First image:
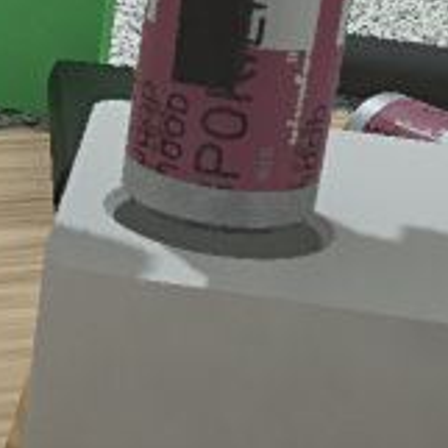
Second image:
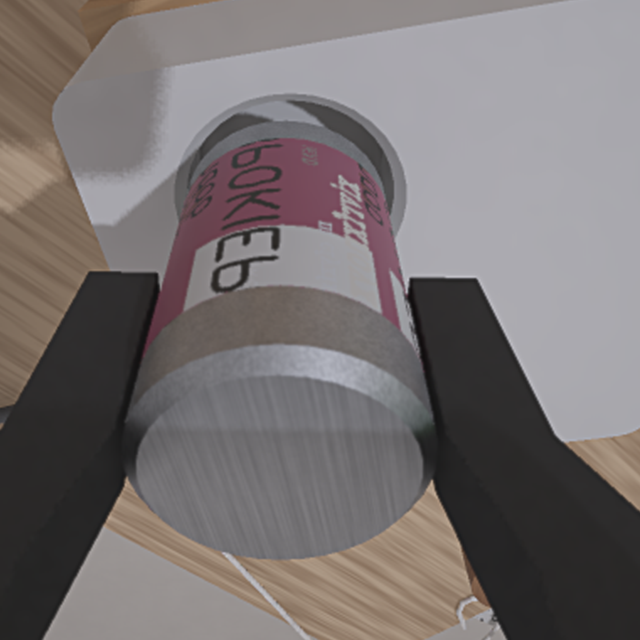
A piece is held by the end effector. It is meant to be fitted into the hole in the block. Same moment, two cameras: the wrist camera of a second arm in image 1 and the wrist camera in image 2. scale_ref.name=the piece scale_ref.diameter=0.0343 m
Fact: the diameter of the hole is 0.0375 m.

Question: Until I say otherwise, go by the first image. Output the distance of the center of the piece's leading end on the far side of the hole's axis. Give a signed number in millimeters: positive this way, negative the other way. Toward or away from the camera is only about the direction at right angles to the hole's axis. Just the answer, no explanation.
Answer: -0.6
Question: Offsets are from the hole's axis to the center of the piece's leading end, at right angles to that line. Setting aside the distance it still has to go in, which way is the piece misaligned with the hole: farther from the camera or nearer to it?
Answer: Nearer
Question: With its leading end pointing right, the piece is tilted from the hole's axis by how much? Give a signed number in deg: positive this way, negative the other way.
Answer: 0
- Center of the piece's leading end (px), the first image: (215, 204)
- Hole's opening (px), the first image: (219, 216)
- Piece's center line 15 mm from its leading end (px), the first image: (228, 122)
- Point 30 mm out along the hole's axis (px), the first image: (244, 52)
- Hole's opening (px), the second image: (290, 202)
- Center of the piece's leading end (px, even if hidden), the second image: (286, 206)
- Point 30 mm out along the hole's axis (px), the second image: (289, 311)
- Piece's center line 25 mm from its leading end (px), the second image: (284, 296)
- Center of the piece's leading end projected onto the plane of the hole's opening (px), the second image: (286, 199)
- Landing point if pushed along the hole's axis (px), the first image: (213, 217)
